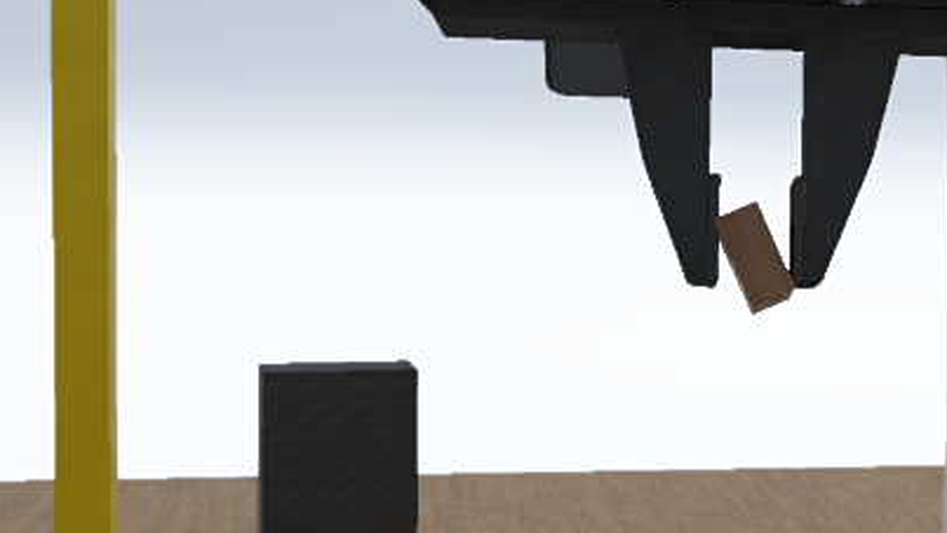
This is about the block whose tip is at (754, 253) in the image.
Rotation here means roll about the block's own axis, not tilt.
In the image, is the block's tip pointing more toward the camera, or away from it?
toward
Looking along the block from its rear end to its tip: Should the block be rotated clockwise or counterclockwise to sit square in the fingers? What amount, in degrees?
counterclockwise, 25°
